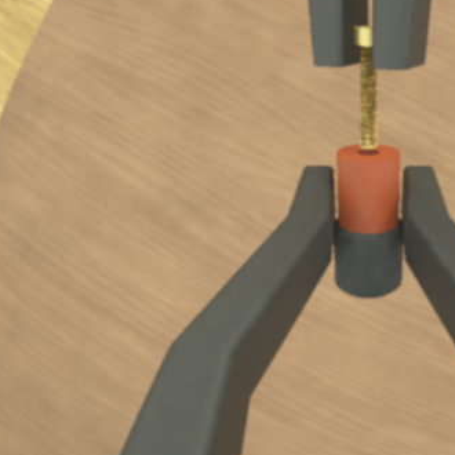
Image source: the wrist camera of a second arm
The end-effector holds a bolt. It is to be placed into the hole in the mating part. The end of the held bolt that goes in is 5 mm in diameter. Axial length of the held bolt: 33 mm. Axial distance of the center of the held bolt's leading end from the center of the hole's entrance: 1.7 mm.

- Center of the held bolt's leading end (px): (368, 146)
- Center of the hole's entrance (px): (368, 152)
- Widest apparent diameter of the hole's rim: 23 px
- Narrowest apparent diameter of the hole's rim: 6 px
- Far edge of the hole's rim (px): (368, 149)
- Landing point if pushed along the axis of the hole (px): (368, 152)
